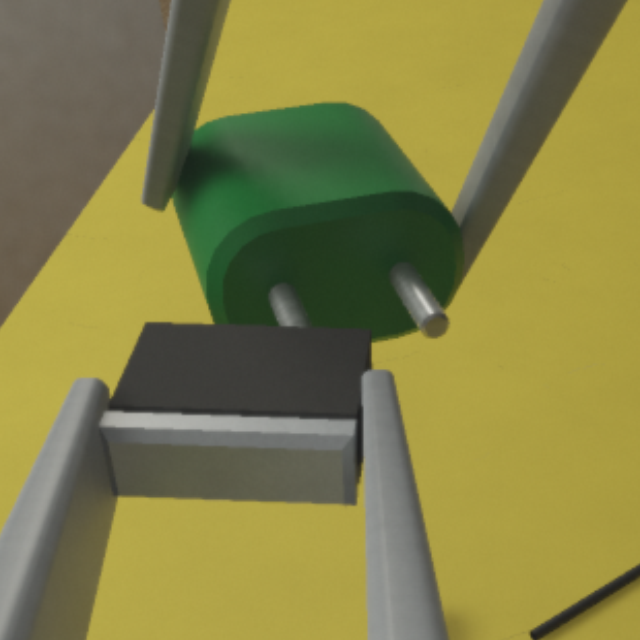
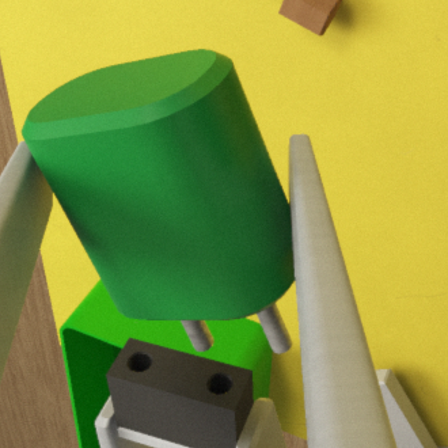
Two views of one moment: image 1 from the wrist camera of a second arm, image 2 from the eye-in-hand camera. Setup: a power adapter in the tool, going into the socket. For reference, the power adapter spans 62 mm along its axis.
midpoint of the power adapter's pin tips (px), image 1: [373, 339]
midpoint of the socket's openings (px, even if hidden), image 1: [261, 359]
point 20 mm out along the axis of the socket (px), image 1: [283, 283]
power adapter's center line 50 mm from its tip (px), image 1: [296, 200]
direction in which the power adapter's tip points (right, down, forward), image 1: [0.31, 0.54, -0.78]
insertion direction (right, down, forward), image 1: [-0.04, 0.60, -0.80]
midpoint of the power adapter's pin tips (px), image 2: [243, 346]
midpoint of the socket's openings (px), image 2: [179, 372]
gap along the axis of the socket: 10.3 mm
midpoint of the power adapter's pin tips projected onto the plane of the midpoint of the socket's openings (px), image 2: [244, 378]
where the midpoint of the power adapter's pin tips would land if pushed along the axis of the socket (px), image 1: [366, 381]
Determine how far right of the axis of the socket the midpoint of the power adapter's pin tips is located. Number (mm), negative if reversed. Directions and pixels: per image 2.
13.9
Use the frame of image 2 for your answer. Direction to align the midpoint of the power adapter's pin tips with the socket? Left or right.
left
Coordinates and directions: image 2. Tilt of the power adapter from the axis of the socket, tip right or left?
right
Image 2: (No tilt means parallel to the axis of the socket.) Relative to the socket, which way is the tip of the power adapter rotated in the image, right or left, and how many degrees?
Right, 17 degrees
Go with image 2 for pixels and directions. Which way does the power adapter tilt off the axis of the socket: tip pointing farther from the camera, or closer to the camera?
closer
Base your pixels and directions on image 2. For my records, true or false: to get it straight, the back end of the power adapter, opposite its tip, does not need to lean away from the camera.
True
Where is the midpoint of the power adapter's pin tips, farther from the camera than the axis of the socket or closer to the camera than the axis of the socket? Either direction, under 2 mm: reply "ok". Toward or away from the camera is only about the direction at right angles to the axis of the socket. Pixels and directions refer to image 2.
closer
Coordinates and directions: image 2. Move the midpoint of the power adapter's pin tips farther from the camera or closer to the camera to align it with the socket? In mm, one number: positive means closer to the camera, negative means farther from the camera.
-3.5
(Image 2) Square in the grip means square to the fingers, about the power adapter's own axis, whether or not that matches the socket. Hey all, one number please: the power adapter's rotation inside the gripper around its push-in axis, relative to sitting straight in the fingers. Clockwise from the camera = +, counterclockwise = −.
24°
